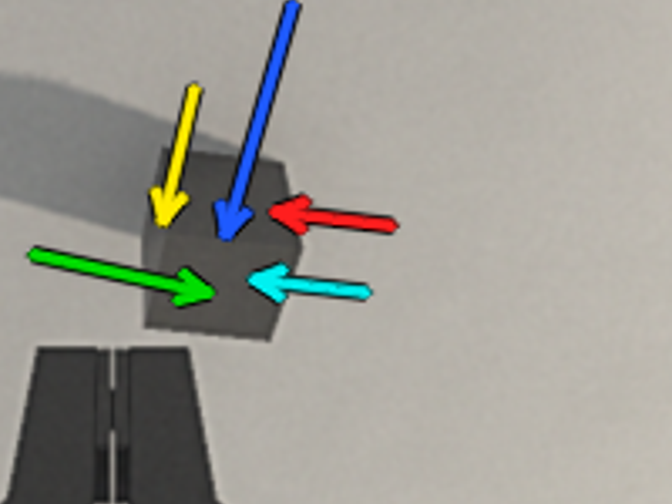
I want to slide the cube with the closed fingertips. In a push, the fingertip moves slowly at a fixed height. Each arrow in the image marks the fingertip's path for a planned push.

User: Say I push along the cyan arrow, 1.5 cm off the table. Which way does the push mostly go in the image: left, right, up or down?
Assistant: left

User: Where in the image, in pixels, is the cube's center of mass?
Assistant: (215, 243)

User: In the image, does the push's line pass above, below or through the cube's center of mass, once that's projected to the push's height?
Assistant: Below it

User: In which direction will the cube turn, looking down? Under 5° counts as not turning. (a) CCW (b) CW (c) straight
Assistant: b
